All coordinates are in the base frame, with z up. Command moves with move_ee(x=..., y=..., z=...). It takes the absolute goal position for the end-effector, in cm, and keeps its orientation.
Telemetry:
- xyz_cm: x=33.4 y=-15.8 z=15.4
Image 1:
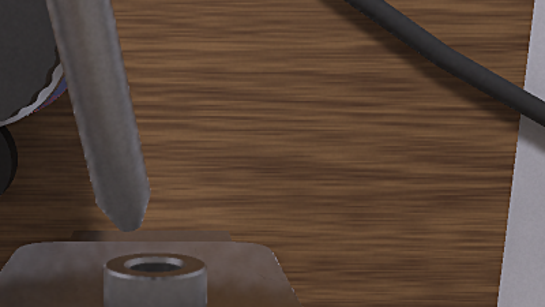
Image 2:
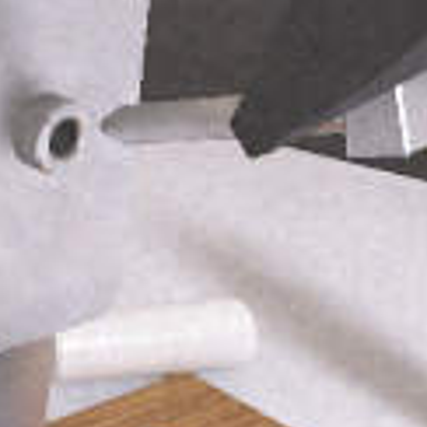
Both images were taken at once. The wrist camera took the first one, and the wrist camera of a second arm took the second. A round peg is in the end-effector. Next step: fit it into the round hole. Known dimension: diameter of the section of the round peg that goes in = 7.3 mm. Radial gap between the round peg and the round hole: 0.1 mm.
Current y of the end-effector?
-15.8
